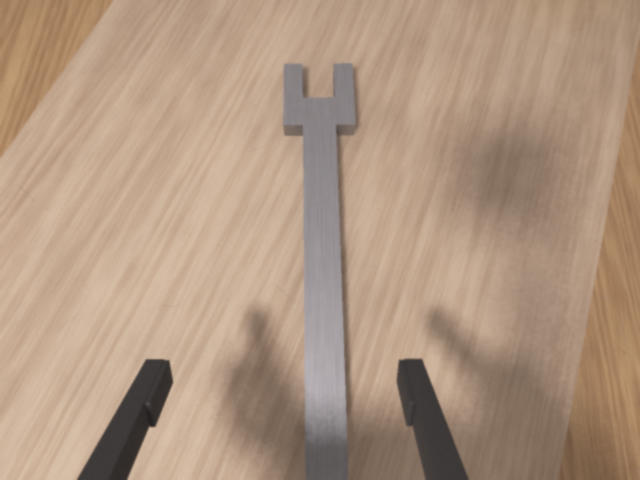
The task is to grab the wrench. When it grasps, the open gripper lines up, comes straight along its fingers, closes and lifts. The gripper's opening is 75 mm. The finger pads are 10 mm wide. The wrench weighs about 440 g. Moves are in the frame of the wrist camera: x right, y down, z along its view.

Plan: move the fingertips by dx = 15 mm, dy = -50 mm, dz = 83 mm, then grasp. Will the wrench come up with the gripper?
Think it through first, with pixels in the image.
Open fingertips: [253, 228] and [397, 228]
Their height above the table: 16 mm
Way in: clear.
Between the pads: nothing. They close 1 mm short of it.
Answer: No.
